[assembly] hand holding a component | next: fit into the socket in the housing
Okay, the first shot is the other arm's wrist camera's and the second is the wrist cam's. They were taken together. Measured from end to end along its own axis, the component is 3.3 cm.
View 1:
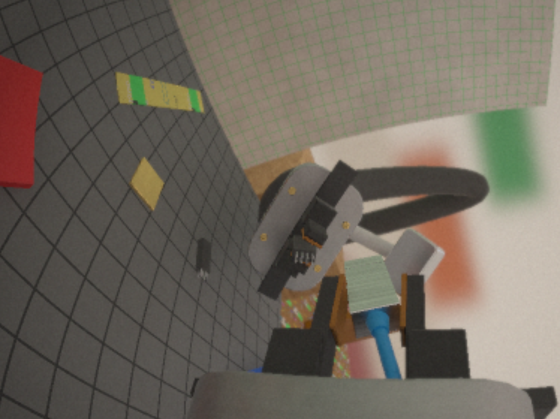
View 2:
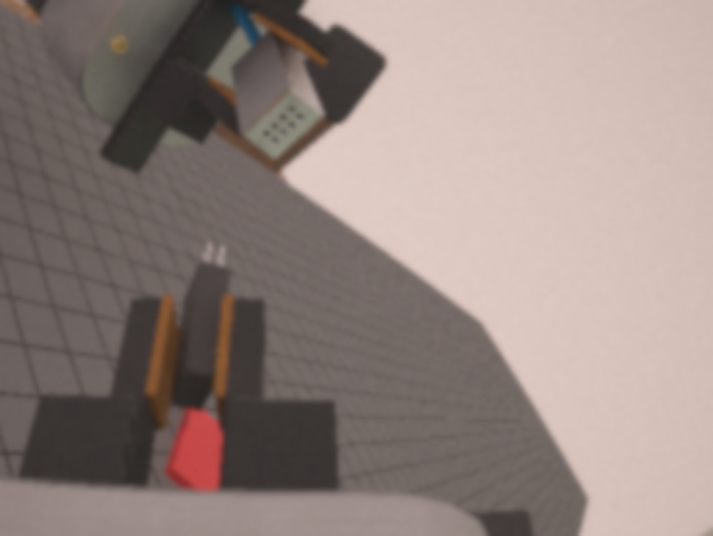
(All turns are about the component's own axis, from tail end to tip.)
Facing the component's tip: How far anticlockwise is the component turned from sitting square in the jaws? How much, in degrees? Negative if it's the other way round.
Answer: 23
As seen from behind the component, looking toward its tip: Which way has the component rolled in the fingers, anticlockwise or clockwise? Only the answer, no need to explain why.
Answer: clockwise
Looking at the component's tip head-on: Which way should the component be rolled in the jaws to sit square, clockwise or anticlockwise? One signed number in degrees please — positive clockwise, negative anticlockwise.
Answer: 23
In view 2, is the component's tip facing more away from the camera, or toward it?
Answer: away
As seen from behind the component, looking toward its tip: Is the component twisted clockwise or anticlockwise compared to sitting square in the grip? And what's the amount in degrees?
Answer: 23 deg clockwise
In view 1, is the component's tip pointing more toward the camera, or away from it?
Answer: toward
